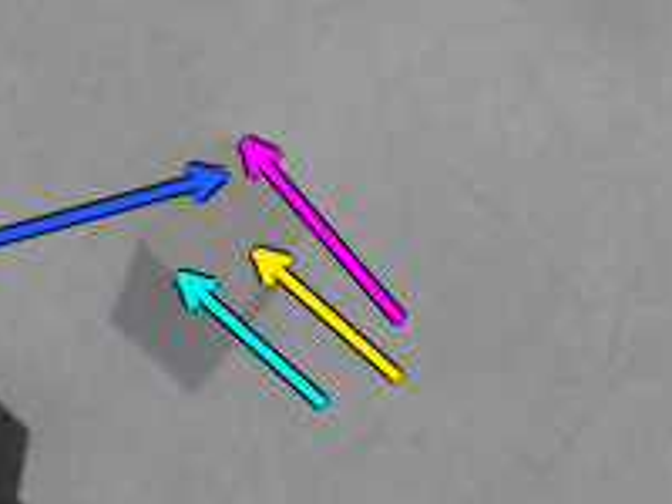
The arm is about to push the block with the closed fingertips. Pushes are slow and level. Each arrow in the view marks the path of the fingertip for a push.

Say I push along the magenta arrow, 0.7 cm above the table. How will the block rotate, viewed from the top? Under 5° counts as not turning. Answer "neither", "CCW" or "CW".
CCW
